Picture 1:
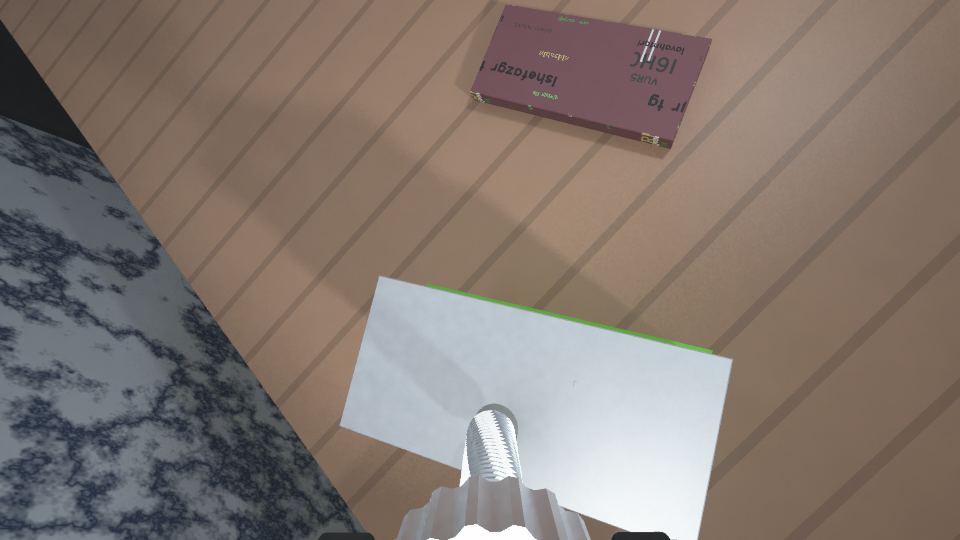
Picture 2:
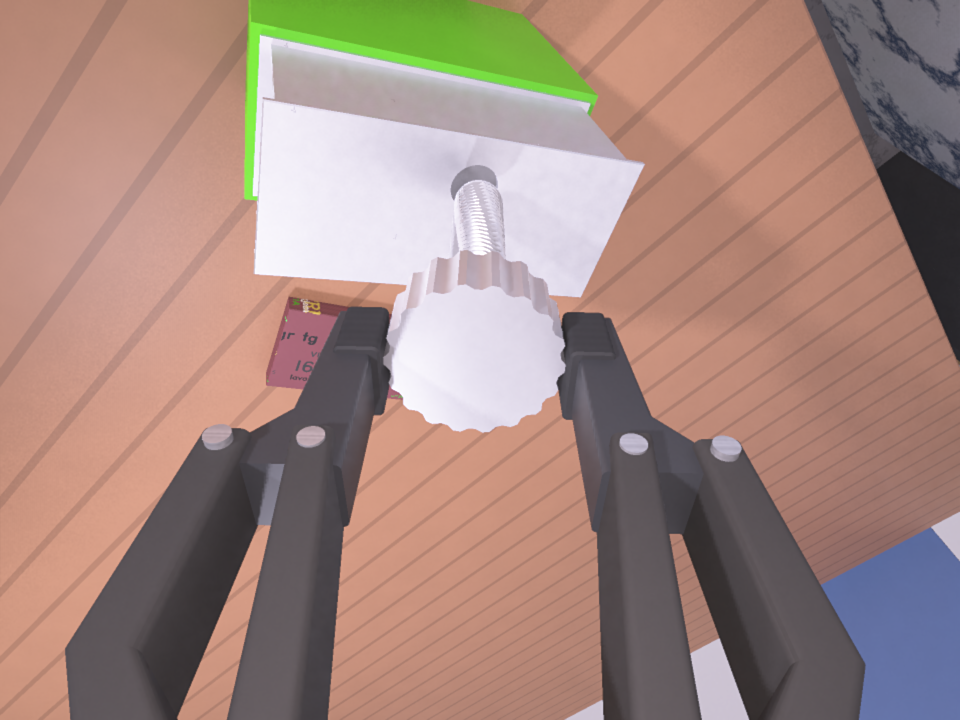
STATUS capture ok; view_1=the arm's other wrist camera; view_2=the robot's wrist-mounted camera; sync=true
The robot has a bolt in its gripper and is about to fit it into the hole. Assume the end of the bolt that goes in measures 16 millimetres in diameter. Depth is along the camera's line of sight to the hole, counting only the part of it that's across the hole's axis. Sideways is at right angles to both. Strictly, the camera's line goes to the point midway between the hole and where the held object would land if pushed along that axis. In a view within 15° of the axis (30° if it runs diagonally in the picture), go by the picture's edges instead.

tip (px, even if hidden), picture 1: [490, 432]
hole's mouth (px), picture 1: [494, 427]
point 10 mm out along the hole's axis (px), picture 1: [487, 432]
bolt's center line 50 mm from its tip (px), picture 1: [491, 511]
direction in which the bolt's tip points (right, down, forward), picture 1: [0.02, 0.00, 1.00]
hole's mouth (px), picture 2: [474, 187]
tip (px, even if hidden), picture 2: [478, 202]
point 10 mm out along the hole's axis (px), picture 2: [482, 203]
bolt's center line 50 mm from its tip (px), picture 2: [476, 274]
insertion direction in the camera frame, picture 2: [-0.25, -0.69, 0.67]
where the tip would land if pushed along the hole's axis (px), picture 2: [471, 188]
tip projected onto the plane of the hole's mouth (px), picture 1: [497, 428]
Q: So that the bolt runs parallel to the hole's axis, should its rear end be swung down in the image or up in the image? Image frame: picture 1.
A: up
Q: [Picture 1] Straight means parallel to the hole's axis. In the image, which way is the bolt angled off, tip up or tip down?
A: Tip up
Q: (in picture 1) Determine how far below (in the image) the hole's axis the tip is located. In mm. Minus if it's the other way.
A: 0
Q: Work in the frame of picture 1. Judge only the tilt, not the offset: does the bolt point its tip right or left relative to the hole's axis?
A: left
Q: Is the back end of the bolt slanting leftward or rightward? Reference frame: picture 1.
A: It slants rightward.
